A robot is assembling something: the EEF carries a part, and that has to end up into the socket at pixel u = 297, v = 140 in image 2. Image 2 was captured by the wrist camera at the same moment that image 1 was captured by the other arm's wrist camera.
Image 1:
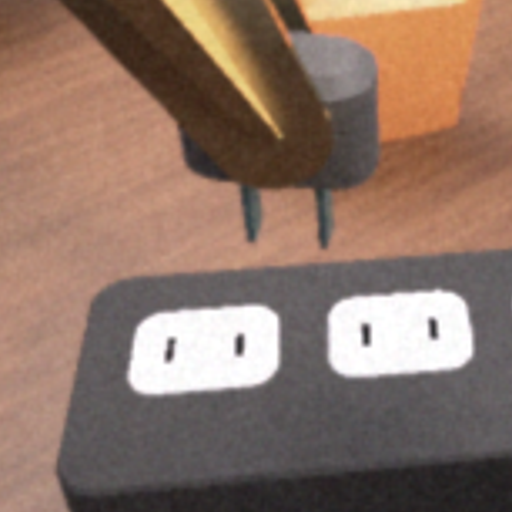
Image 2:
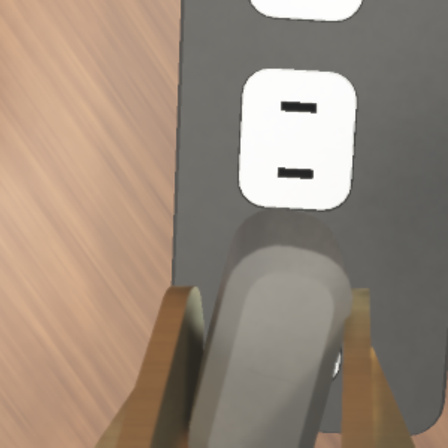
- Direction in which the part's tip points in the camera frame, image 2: [-0.12, -0.12, 0.98]
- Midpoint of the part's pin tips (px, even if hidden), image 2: (267, 273)
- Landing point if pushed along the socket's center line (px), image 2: (277, 231)
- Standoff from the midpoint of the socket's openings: 22 mm
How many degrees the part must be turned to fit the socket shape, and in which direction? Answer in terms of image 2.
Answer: 11° counterclockwise
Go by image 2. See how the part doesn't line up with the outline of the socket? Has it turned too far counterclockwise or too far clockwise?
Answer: clockwise
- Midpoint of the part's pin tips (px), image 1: (291, 235)
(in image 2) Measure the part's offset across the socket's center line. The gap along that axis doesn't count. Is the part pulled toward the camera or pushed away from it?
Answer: pushed
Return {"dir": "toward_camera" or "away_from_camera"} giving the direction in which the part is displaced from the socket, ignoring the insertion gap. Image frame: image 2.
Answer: {"dir": "away_from_camera"}
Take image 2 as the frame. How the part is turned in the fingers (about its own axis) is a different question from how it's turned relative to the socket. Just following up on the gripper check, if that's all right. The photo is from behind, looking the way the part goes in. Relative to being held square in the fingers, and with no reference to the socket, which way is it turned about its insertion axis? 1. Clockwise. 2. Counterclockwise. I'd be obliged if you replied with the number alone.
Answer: 1
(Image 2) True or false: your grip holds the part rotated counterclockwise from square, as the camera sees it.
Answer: False
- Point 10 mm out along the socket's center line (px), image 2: (294, 152)
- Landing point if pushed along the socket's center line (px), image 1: (303, 328)
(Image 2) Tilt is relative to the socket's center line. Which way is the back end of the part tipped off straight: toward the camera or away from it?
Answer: The back end is tipped toward the camera.
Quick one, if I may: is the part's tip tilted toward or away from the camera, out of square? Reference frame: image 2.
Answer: Away
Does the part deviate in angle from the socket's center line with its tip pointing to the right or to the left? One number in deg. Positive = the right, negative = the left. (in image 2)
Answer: -5
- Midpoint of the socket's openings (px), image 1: (399, 331)
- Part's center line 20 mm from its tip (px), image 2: (268, 319)
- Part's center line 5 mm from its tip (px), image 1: (289, 214)
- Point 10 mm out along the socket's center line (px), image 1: (397, 291)
